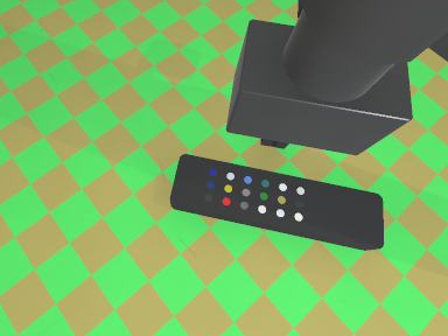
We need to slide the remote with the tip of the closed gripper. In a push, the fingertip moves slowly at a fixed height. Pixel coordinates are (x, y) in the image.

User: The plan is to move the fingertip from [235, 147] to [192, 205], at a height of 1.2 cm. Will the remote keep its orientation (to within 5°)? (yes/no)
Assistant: no
